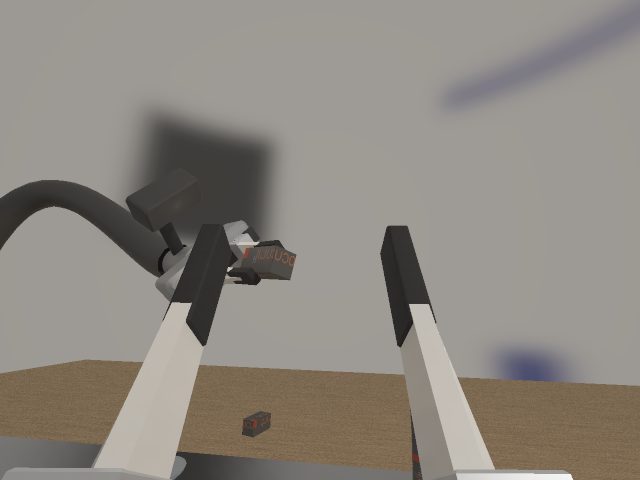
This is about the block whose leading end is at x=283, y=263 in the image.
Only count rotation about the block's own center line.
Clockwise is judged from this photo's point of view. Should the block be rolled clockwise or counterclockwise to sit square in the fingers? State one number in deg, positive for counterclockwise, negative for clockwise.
-31
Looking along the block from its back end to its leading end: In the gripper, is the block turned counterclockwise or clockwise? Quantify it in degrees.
31° clockwise
